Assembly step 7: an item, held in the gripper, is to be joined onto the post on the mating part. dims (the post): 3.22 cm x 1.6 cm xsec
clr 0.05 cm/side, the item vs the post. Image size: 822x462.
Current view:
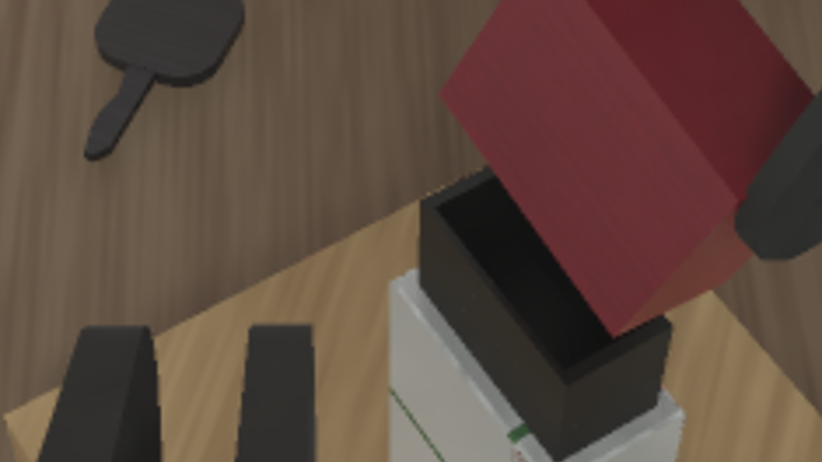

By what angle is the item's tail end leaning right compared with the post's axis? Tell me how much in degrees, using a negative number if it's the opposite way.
22
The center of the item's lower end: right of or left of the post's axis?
Right
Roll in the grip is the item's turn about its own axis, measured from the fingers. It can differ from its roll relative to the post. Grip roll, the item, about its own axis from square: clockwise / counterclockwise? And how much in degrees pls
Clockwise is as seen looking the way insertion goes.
Counterclockwise, 2 deg
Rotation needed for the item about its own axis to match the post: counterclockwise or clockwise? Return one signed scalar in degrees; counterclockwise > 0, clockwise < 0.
-4
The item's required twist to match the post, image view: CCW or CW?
CW
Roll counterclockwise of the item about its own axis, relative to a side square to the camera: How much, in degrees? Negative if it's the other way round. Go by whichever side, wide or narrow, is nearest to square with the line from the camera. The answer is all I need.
-21
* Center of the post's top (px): [543, 261]
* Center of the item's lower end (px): [580, 189]
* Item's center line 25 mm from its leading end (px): [681, 64]
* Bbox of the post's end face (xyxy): [419, 146, 673, 386]
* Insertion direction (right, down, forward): [0.02, 0.61, 0.79]
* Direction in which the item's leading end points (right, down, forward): [-0.36, 0.57, 0.74]
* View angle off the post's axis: 34 deg
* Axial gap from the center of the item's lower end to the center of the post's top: 17.1 mm
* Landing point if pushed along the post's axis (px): [570, 269]
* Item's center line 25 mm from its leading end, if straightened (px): [598, 54]
